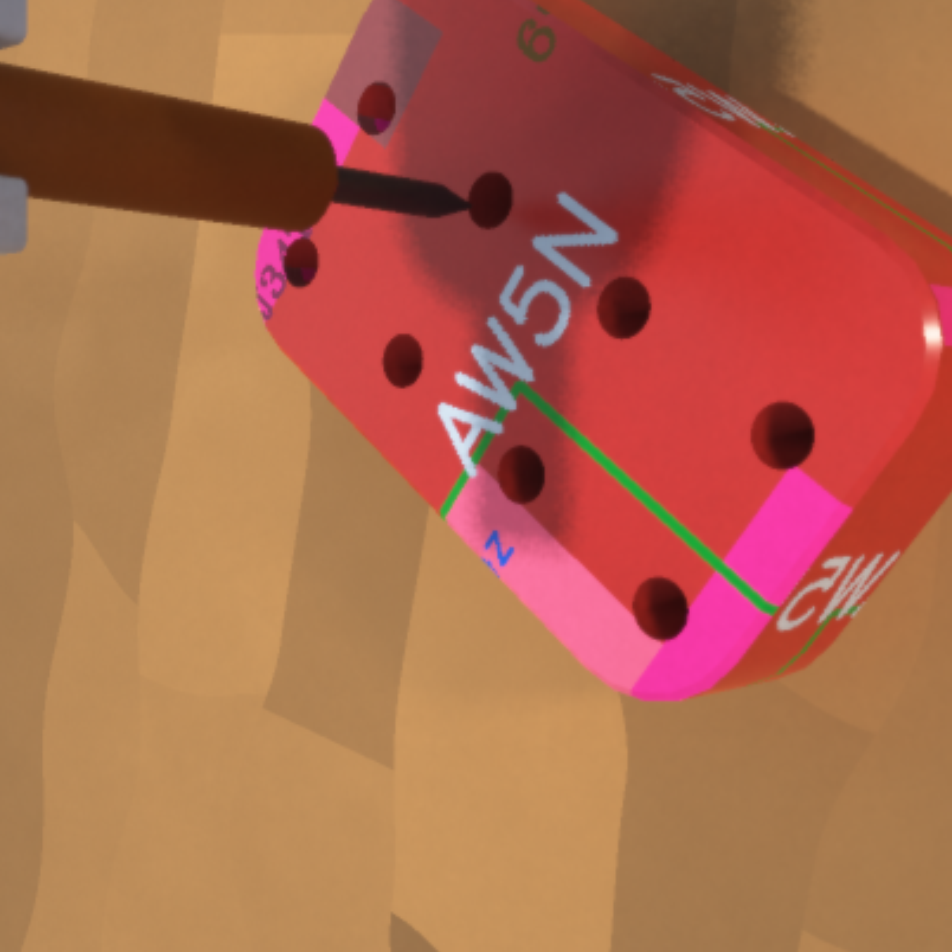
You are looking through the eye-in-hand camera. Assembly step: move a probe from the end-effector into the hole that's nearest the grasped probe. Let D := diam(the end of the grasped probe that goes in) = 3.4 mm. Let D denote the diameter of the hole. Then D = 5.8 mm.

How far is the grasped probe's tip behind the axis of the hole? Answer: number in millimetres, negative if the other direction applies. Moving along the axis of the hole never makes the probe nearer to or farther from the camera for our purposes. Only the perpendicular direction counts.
-0.3
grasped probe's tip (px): (470, 206)
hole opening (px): (490, 200)
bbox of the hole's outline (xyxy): [467, 171, 513, 229]
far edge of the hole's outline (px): (468, 196)
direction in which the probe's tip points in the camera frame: [0.75, 0.01, 0.66]
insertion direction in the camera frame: [0.75, 0.00, 0.66]
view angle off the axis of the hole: 40 degrees
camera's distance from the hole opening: 15.2 cm
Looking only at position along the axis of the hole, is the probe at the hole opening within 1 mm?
no
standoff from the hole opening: 3.1 mm
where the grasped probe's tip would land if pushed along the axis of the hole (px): (490, 209)
